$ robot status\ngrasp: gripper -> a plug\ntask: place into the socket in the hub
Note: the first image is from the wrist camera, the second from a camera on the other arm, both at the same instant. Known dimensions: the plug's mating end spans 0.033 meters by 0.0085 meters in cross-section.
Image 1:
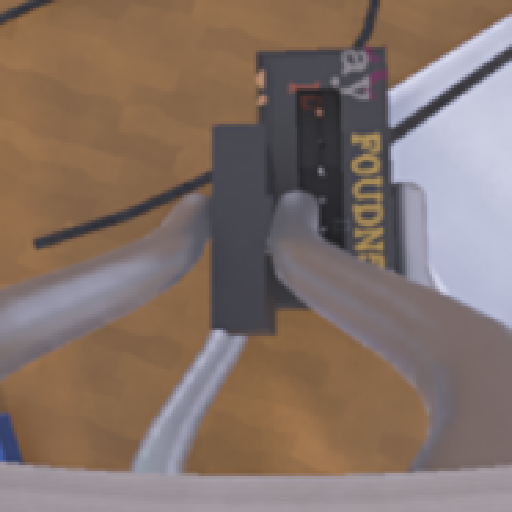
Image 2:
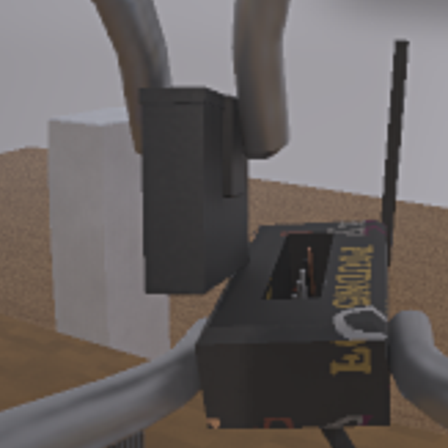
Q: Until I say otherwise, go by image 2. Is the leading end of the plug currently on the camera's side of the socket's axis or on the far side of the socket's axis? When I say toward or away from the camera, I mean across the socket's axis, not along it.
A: camera's side
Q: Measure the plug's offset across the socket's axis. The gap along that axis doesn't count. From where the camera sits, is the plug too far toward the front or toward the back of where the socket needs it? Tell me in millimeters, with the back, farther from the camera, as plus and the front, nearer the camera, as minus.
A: -13.2 mm
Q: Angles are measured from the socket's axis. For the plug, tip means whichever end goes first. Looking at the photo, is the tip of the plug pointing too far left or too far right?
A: It's pointing too far left.
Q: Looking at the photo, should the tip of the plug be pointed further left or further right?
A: It should be pointed further right.
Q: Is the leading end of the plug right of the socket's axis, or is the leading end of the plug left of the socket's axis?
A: left
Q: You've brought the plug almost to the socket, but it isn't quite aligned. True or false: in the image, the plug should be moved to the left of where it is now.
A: False
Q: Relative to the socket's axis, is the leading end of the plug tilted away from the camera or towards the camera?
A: towards
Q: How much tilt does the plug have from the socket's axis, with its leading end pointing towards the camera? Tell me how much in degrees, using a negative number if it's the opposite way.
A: +12
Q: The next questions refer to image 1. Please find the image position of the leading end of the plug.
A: [254, 252]
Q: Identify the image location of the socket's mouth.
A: [320, 170]
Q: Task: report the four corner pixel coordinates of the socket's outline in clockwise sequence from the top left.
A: [295, 88], [340, 86], [345, 253], [300, 254]
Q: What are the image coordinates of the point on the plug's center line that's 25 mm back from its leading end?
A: [239, 227]
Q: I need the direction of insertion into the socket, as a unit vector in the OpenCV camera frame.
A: [0.08, 0.12, 0.99]
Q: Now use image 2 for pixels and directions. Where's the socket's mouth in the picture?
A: [301, 262]
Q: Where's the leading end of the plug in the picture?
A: [203, 277]
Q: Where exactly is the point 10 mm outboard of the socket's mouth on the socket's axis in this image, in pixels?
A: [297, 206]
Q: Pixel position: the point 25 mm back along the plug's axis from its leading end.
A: [202, 114]
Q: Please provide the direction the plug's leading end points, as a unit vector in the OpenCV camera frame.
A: [0.00, 0.99, 0.10]
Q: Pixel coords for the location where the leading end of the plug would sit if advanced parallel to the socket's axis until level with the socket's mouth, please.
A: [206, 300]
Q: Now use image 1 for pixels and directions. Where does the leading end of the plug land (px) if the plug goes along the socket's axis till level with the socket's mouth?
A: [256, 252]
